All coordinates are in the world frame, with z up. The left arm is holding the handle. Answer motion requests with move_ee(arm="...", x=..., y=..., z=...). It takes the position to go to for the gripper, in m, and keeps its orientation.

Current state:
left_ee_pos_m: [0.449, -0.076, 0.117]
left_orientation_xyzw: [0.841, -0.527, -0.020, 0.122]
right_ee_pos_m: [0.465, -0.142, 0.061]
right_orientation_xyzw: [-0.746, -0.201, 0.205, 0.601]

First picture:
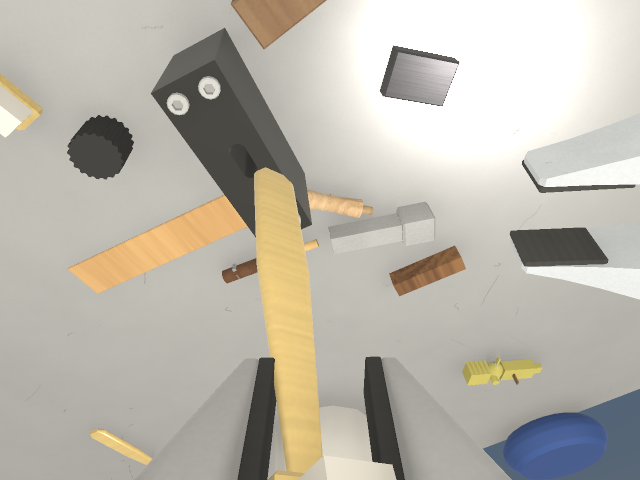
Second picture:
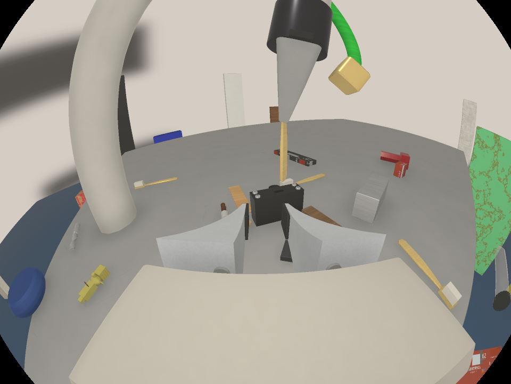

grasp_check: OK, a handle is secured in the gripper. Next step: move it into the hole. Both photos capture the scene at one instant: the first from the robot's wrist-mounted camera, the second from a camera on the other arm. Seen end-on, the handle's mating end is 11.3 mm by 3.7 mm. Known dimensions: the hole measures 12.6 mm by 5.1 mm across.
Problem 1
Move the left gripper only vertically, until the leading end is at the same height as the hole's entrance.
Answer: move_ee(arm="left", x=0.449, y=-0.076, z=0.100)
